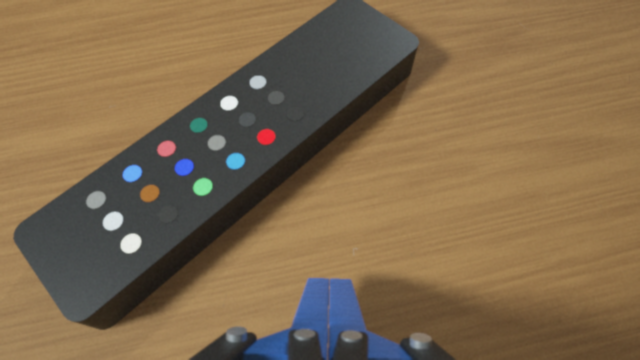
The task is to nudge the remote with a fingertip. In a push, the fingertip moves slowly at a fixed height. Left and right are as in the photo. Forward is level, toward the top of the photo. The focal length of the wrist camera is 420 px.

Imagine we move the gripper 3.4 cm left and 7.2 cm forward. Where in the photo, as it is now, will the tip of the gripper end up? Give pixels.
(245, 133)

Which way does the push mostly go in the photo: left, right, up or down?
up

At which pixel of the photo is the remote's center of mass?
(243, 138)

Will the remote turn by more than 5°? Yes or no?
No
